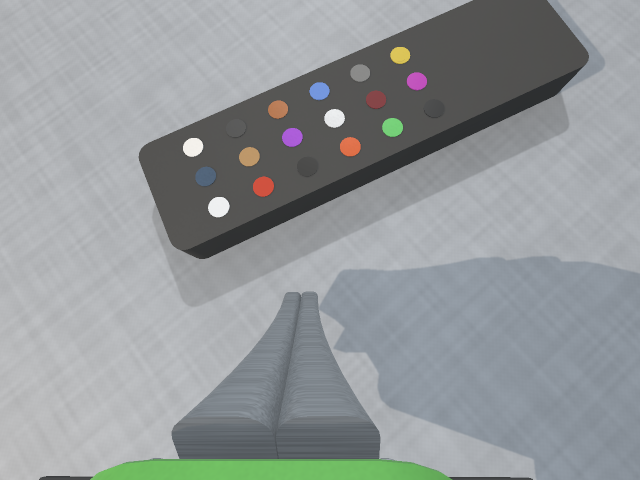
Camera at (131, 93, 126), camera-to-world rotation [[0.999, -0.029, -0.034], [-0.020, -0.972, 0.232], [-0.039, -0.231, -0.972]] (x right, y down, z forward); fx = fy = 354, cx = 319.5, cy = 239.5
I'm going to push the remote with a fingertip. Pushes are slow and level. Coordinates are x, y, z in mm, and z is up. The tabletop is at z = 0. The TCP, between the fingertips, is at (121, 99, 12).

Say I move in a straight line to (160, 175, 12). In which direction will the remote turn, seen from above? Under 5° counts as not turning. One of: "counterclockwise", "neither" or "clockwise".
counterclockwise

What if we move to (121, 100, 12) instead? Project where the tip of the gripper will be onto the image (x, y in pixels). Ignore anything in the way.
(302, 304)

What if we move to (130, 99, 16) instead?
(333, 305)

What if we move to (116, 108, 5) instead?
(291, 281)

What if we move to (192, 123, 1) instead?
(505, 235)
